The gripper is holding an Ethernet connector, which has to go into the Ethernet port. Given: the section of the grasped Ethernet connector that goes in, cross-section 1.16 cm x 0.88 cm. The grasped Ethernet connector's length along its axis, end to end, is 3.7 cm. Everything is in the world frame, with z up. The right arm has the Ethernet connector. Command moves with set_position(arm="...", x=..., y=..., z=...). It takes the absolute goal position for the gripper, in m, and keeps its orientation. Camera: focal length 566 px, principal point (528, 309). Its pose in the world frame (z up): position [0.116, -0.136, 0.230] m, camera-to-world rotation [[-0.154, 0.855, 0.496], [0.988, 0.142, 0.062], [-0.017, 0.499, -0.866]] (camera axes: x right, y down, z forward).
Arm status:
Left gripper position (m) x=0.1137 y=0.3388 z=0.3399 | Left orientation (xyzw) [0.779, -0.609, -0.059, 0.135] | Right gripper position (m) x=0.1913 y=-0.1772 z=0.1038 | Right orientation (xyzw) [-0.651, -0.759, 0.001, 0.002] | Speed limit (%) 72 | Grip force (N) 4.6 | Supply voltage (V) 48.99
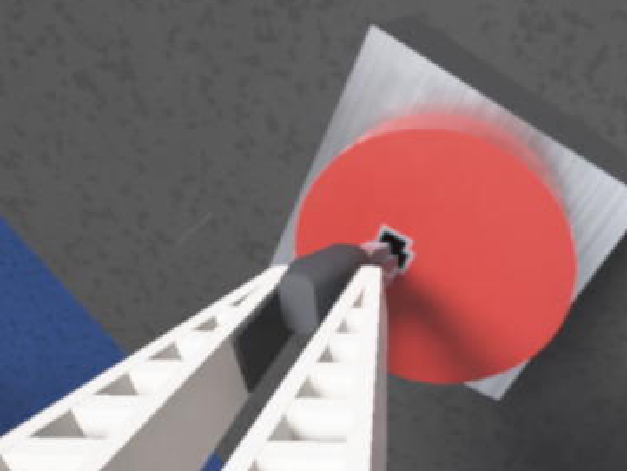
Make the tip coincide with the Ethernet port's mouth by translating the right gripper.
set_position(arm="right", x=0.1898, y=-0.1763, z=0.1001)

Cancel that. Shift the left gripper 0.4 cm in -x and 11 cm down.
set_position(arm="left", x=0.1097, y=0.3388, z=0.2299)
